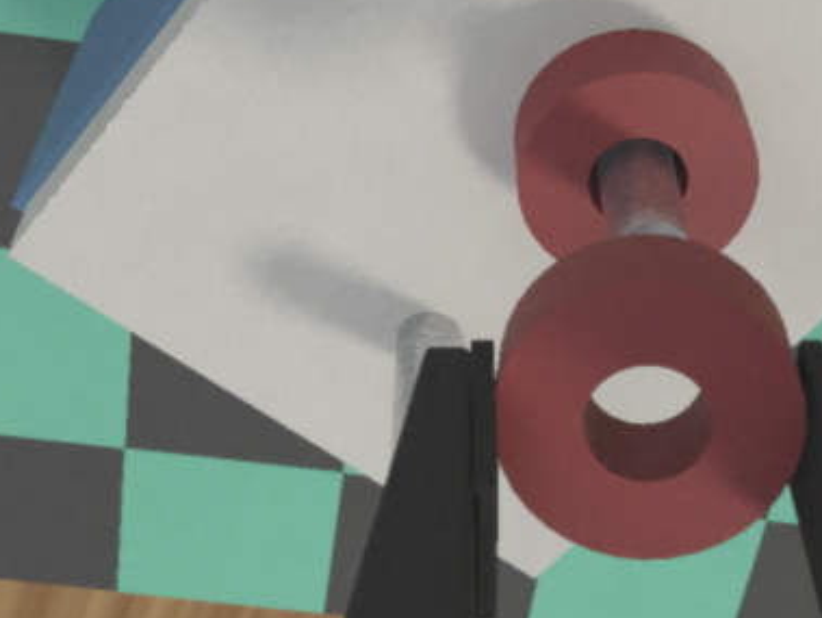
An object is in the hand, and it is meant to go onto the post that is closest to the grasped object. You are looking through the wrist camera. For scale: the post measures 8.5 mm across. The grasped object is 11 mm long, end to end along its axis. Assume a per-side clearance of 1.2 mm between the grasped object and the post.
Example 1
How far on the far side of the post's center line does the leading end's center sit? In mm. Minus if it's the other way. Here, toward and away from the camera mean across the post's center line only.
-1.8

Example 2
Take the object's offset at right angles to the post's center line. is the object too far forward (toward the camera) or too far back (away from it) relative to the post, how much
too far forward, 1.8 mm

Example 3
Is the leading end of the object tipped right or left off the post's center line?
right

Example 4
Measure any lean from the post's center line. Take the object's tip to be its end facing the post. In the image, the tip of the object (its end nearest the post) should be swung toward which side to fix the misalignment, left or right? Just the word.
left

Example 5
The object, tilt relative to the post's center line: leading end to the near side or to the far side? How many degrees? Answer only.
far side, 11°

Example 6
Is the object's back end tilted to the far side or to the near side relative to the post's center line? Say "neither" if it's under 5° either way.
near side
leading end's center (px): [644, 369]
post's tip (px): [652, 259]
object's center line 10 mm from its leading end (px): [647, 418]
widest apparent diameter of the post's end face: 84 px
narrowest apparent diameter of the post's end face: 70 px
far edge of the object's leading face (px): [665, 496]
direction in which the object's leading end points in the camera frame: [0.08, -0.38, 0.92]
